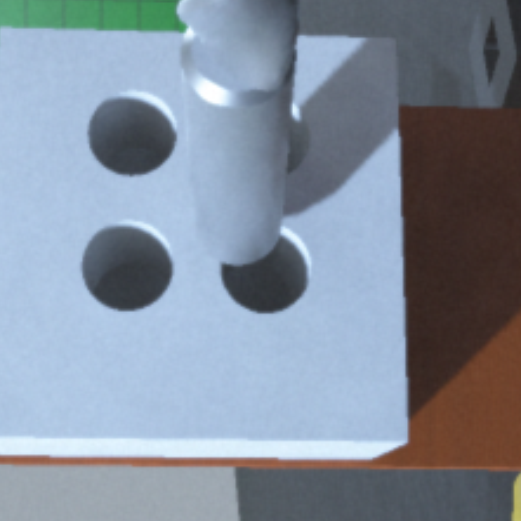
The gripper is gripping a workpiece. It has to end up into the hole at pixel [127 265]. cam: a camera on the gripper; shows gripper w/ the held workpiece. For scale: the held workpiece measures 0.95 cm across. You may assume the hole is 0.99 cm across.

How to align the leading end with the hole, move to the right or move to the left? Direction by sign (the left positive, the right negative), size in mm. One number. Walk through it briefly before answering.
Leading end at (237, 225), hole at (127, 265)
Gap along the axis ≈ 1.8 mm
Pushed straight in, it lands at (236, 229)
Its miss has a component of 108.3 px to the right
Scale that way ≈ 9.24 px/mm
Offset = 108.3 / 9.24 = 11.7 mm
Answer: +11.7

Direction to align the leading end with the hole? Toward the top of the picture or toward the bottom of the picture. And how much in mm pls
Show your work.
Leading end at (237, 225), hole at (127, 265)
Gap along the axis ≈ 1.8 mm
Pushed straight in, it lands at (236, 229)
Its miss has a component of 37.4 px toward the top of the picture
Scale that way ≈ 9.08 px/mm
Offset = 37.4 / 9.08 = 4.1 mm
Answer: 4.1 mm down

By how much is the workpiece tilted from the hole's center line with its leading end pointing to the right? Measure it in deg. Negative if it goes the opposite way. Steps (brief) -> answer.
Leading end at (237, 225)
30 mm back along its center line: (238, 108)
If it were straight, that would be at (255, 147)
The difference has a component of 17.1 px to the left
At about 11.4 px/mm, that's 17.1 / 11.4 = 1.5 mm
Its tail end leans asin(1.5 / 30) = 3° that way, so its leading end points to the right
Answer: +3

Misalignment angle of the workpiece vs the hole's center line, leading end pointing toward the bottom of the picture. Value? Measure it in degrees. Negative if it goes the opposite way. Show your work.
Leading end at (237, 225)
30 mm back along its center line: (238, 108)
If it were straight, that would be at (255, 147)
The difference has a component of 40.0 px toward the top of the picture
At about 10.92 px/mm, that's 40.0 / 10.92 = 3.7 mm
Its tail end leans asin(3.7 / 30) = 7° that way, so its leading end points toward the bottom of the picture
Answer: +7
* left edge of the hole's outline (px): (81, 264)
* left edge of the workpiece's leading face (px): (202, 225)
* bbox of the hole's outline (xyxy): [81, 220, 173, 311]
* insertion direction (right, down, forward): [-0.06, 0.32, 0.95]
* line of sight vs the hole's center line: 11°
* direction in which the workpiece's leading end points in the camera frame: [-0.01, 0.43, 0.90]
